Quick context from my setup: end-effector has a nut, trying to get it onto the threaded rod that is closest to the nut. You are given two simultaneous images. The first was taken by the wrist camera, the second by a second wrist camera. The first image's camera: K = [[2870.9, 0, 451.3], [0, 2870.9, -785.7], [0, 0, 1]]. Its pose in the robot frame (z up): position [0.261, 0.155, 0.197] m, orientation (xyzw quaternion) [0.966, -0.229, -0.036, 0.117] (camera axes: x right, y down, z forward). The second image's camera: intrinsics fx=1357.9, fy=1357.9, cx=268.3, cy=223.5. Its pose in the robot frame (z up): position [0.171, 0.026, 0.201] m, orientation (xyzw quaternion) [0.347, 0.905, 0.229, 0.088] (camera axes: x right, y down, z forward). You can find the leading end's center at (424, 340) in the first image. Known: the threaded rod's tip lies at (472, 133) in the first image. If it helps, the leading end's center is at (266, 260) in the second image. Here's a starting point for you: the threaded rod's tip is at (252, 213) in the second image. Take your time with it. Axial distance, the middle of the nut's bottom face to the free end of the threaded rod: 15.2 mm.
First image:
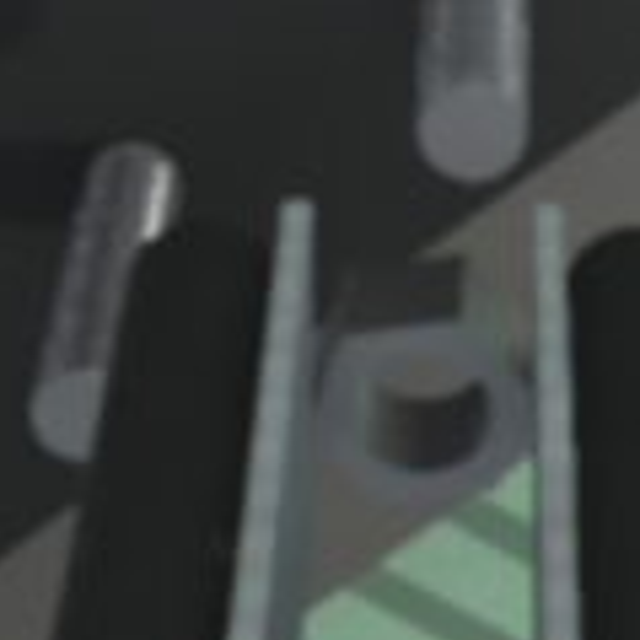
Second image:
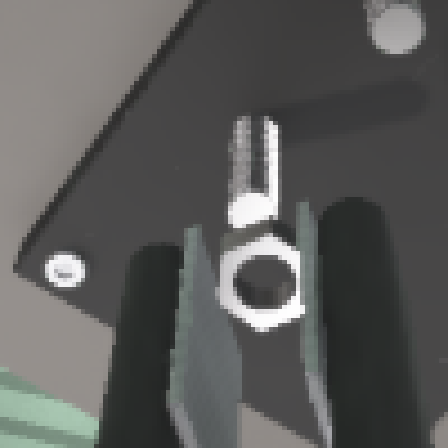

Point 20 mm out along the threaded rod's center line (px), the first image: (468, 371)
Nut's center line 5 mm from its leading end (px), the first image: (421, 412)
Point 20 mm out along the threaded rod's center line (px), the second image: (250, 303)
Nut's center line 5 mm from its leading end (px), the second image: (265, 282)
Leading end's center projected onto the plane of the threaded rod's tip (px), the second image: (266, 195)
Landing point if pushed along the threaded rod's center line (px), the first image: (431, 163)

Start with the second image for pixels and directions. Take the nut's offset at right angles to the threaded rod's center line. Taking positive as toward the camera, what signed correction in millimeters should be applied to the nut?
-2 mm

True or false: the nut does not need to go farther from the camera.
False

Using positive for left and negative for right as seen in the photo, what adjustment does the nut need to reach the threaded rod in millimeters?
+2 mm
